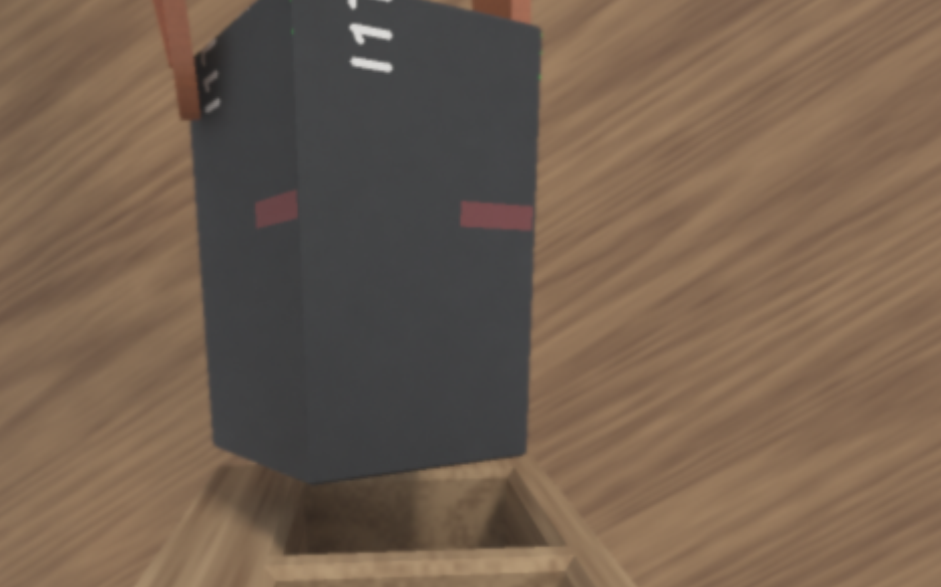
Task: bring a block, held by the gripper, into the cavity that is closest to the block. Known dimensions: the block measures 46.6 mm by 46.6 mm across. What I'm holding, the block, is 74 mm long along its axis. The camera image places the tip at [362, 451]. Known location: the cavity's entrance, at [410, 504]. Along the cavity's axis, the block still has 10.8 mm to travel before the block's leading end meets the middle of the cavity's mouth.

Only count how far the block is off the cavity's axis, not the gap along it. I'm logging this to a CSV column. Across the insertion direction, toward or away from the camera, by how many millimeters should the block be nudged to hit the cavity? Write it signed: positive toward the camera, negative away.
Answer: 2
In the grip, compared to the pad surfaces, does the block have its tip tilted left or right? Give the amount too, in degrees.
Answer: Left, 4°
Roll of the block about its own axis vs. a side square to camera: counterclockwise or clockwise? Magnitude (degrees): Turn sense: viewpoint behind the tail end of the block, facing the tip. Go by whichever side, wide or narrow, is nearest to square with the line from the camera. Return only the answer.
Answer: Counterclockwise, 30°
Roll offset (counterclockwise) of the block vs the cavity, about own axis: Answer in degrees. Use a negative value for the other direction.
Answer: 31
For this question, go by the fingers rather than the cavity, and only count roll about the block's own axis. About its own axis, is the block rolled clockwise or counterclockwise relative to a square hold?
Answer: Counterclockwise
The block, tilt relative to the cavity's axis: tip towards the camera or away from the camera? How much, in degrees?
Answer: Towards, 4°
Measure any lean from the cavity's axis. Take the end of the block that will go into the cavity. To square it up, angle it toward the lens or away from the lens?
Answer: Away from the lens
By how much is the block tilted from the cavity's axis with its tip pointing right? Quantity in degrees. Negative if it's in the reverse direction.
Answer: -1
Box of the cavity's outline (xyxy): [280, 469, 554, 551]
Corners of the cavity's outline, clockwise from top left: [302, 476], [507, 469], [554, 542], [280, 551]
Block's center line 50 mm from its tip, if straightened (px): [351, 184]
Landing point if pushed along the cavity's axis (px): [364, 502]
